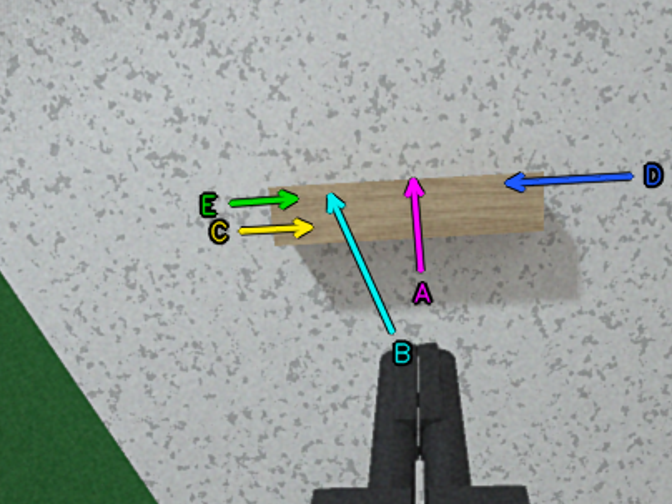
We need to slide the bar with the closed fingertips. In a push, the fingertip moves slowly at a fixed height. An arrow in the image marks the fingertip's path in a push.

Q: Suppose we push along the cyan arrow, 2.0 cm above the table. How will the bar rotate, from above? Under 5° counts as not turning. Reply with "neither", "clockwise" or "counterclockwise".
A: clockwise
